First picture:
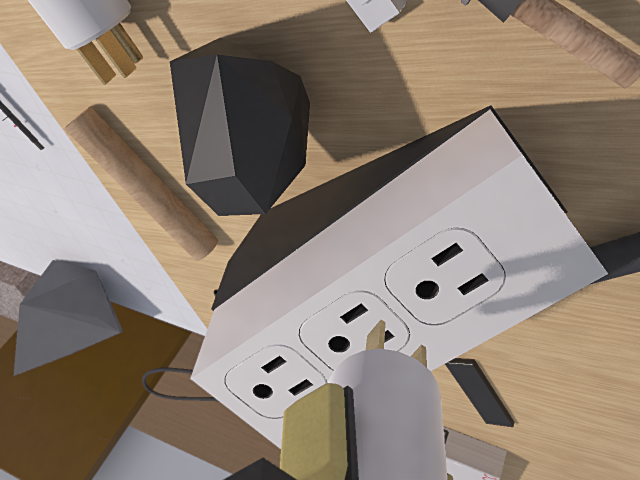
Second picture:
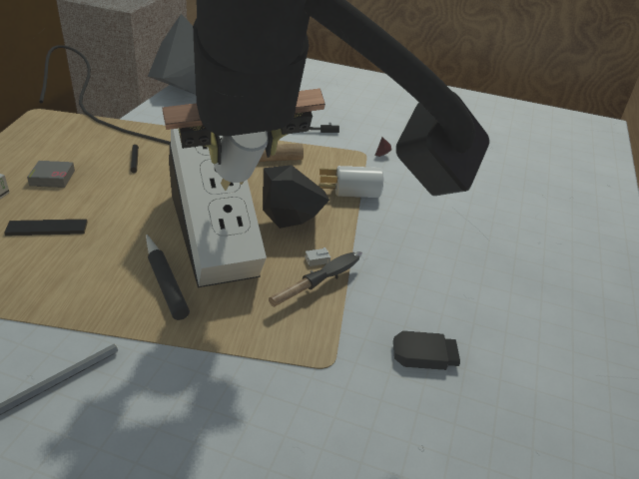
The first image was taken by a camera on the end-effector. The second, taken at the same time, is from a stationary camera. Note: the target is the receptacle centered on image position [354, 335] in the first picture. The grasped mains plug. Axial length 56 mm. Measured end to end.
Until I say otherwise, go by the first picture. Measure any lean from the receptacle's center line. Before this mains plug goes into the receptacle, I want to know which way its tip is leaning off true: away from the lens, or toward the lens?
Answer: Away from the lens
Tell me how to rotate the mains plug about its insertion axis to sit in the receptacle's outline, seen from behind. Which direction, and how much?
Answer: Clockwise, 17.9 degrees
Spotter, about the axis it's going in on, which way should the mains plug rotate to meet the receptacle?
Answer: Clockwise
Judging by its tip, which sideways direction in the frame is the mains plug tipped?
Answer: Right
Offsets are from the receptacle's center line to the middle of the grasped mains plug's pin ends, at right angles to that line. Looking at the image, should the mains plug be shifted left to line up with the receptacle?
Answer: Yes
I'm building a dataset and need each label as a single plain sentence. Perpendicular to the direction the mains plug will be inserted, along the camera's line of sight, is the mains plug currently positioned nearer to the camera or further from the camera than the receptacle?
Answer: It is positioned nearer to the camera.
